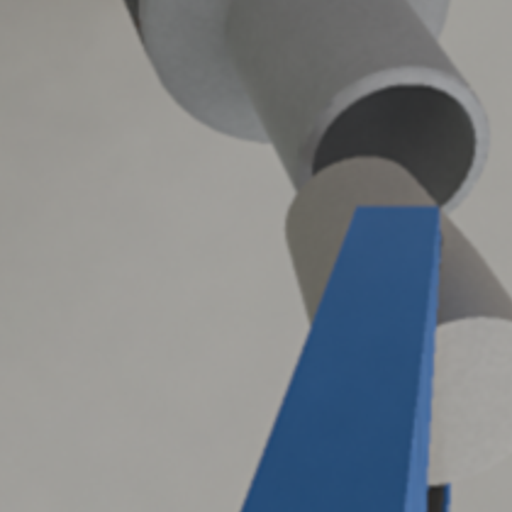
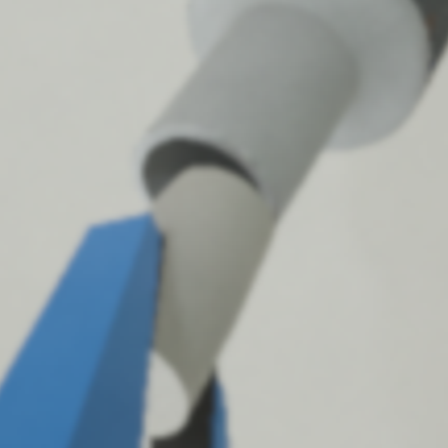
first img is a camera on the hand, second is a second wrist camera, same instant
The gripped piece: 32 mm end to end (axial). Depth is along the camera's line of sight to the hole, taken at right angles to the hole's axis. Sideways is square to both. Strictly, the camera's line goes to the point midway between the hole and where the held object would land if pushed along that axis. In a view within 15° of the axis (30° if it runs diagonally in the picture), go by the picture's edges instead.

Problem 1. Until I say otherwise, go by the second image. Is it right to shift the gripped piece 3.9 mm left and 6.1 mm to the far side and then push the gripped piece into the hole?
Yes. It's already straight, so go ahead.
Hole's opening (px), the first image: [395, 159]
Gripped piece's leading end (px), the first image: [354, 218]
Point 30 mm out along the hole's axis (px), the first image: [493, 319]
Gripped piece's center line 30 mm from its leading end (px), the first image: [449, 393]
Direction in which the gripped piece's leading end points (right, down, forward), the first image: [-0.34, -0.53, 0.78]
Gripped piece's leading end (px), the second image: [222, 213]
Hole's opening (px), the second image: [202, 192]
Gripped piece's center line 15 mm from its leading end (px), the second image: [173, 287]
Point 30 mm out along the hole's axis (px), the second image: [100, 338]
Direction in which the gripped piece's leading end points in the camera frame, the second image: [0.43, -0.61, 0.66]
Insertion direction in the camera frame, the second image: [0.43, -0.61, 0.66]
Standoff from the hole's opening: 6.4 mm
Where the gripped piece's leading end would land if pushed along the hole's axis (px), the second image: [241, 184]
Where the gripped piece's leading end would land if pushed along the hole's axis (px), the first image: [336, 186]
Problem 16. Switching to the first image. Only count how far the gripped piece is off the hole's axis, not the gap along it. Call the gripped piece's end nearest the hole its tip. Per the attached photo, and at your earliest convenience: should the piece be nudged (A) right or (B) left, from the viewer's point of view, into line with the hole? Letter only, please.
A
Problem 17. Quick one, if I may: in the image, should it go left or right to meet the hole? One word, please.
right
